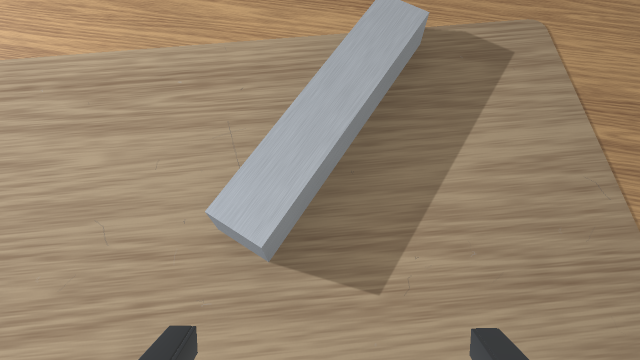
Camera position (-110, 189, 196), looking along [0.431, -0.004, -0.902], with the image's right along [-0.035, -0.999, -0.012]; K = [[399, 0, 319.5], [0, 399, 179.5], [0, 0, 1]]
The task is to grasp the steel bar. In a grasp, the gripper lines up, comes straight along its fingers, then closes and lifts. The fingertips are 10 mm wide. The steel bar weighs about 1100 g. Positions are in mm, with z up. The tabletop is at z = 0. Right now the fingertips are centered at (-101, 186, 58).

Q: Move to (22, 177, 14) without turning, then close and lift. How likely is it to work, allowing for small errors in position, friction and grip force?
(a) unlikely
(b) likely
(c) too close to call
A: a

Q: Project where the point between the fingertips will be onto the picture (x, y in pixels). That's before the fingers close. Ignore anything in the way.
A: (337, 107)
